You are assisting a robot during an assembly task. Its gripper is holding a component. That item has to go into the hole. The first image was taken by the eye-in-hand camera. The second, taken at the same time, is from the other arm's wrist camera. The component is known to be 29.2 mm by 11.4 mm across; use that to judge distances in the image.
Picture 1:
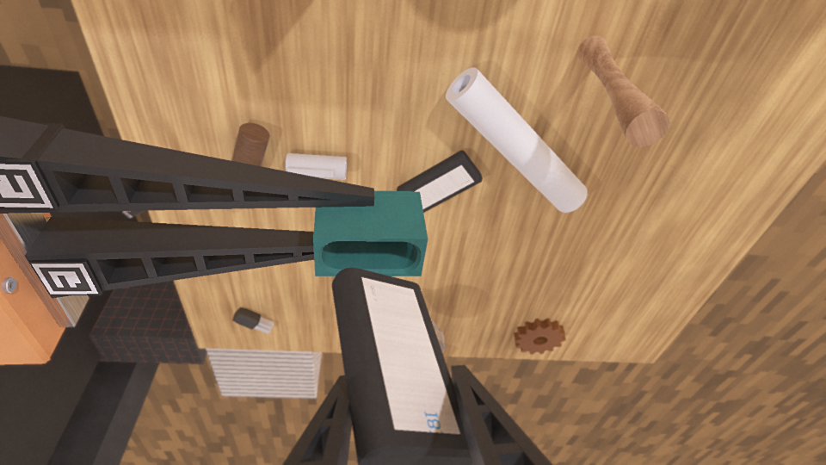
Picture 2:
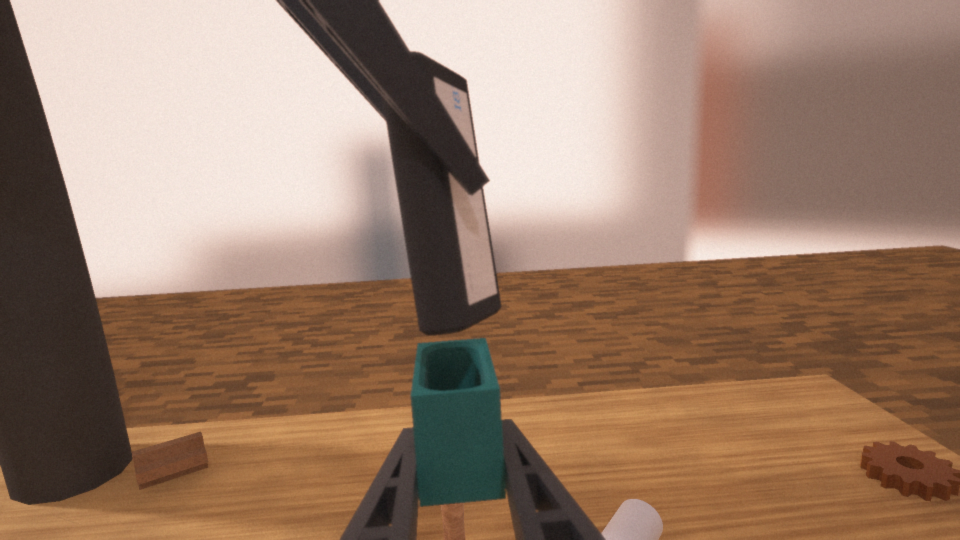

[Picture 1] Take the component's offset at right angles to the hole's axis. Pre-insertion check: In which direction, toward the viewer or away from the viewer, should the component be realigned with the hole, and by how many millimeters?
Toward the viewer, 3 mm
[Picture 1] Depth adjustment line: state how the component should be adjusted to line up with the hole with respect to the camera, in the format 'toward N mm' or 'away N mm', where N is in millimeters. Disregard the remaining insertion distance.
toward 3 mm
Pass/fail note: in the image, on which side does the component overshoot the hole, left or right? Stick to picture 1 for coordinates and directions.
Right
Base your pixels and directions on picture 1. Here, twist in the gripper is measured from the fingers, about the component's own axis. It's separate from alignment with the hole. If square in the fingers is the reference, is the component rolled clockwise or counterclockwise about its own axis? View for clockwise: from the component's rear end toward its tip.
Clockwise
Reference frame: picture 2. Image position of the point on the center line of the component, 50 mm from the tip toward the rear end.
(429, 104)
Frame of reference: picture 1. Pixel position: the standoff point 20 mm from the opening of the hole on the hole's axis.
(372, 308)
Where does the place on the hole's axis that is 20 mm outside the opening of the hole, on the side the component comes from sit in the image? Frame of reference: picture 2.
(447, 276)
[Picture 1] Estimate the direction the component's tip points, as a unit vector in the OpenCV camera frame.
[-0.23, -0.62, 0.75]
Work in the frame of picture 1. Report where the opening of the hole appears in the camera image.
(370, 258)
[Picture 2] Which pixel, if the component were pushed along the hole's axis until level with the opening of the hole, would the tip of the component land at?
(466, 359)
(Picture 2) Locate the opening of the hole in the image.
(453, 362)
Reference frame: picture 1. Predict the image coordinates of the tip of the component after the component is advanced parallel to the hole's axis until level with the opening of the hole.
(375, 264)
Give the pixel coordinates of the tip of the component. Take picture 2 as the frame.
(464, 322)
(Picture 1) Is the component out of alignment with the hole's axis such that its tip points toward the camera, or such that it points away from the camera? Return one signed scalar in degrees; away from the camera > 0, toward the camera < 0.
4
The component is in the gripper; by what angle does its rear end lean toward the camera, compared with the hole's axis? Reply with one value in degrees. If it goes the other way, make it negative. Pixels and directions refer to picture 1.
4
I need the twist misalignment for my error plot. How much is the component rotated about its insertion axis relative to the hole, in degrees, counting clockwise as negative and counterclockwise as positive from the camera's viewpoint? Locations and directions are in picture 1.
-24°
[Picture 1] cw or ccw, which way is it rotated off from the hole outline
cw
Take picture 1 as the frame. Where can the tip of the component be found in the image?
(376, 285)
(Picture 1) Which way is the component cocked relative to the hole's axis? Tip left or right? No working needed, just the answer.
Left
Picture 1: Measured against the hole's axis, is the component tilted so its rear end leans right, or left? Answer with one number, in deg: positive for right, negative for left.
8
